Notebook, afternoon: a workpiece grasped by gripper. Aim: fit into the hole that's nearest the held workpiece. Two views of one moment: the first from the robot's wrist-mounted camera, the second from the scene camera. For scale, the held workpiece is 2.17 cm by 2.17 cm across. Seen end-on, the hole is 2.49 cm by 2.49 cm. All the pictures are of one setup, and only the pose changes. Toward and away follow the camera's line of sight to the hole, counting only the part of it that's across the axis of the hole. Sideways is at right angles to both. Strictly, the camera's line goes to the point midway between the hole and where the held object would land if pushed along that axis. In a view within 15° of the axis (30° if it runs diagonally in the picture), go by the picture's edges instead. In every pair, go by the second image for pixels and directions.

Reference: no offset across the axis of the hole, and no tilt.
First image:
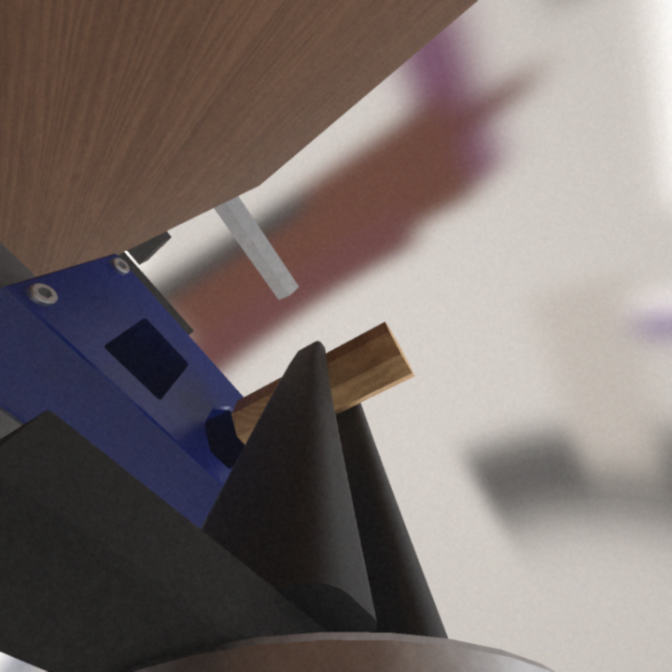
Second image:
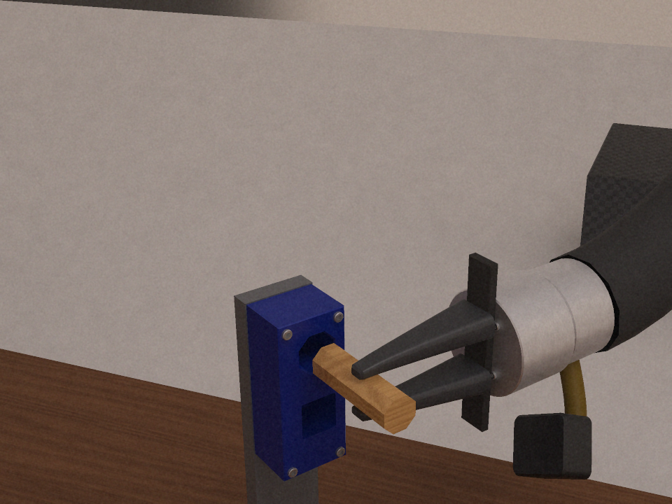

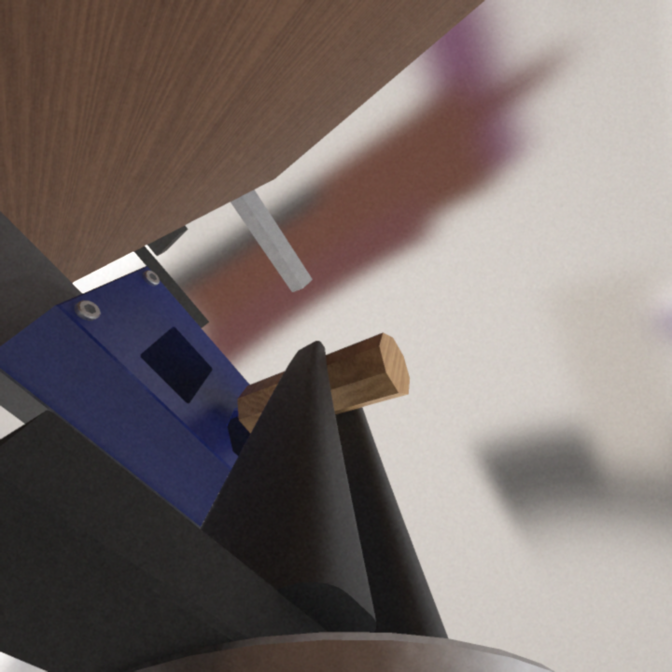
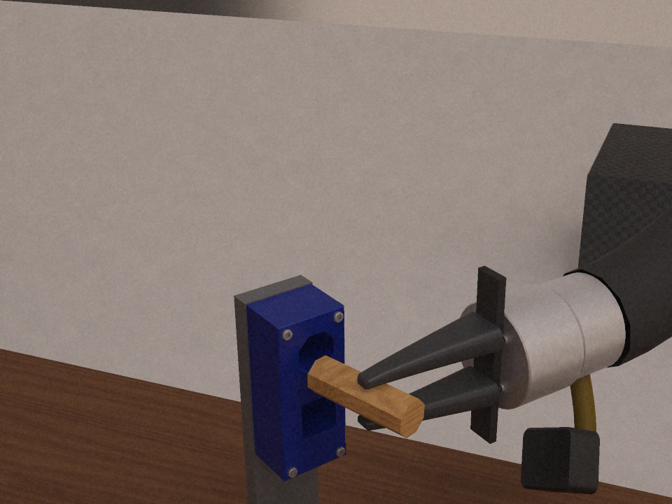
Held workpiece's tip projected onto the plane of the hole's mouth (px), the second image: [311, 367]
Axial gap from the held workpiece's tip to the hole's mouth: 9.1 mm
